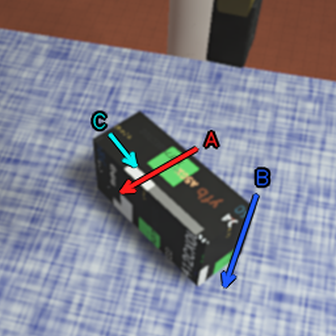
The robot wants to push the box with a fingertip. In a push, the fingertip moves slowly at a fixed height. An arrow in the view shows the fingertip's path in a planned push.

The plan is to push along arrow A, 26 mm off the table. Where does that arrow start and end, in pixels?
From (195, 149) to (122, 191)

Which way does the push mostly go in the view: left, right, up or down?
left

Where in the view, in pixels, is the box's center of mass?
(168, 197)

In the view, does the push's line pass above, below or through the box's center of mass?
Above it

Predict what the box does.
It slides, and turns counterclockwise by about 45° (seen from above).
